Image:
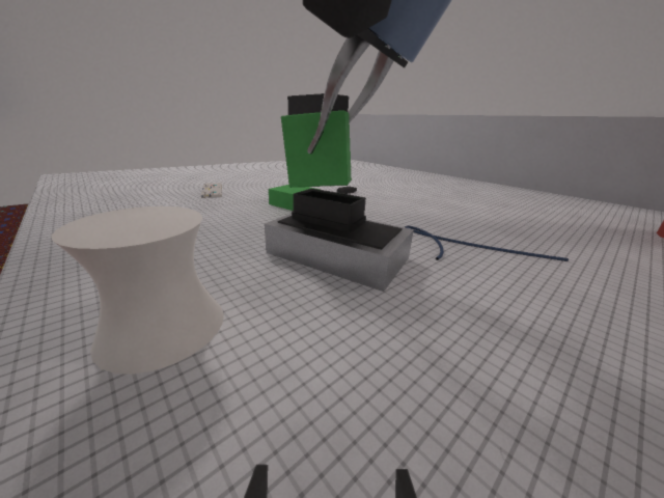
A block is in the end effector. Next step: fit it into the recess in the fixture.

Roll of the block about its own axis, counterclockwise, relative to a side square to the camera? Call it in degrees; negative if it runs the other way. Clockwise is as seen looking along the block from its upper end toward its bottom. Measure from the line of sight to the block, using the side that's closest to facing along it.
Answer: -13

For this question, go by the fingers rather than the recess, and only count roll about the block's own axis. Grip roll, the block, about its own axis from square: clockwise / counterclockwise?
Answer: Counterclockwise

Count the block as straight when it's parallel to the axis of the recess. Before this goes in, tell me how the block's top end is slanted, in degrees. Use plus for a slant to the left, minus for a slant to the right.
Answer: +6°

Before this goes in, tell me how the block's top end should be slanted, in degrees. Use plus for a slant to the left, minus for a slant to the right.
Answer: -6°

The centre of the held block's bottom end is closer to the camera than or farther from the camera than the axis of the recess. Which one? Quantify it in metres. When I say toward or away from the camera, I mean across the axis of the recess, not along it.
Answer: Unclear from this view: somewhere between 0.0050 m closer and 0.0140 m farther. A closer look or another angle would help.

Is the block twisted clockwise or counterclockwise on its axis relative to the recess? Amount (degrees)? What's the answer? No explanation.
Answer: Counterclockwise, 20°

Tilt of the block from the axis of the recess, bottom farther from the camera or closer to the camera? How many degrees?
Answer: Closer, 3°

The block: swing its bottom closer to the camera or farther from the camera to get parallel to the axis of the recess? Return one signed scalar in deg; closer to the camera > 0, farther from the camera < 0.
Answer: -3
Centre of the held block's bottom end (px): (321, 184)
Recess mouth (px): (329, 195)
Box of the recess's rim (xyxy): [297, 189, 361, 203]
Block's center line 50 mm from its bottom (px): (317, 131)
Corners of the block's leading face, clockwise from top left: (290, 187), (297, 183), (350, 181), (347, 185)
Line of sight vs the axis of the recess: 76°
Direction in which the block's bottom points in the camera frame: [0.06, 0.93, 0.36]
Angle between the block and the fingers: 38°
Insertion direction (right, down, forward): [-0.04, 0.91, 0.41]
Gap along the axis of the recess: 0.0106 m
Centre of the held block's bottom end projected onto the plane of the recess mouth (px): (320, 194)
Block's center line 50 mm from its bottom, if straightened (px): (322, 131)
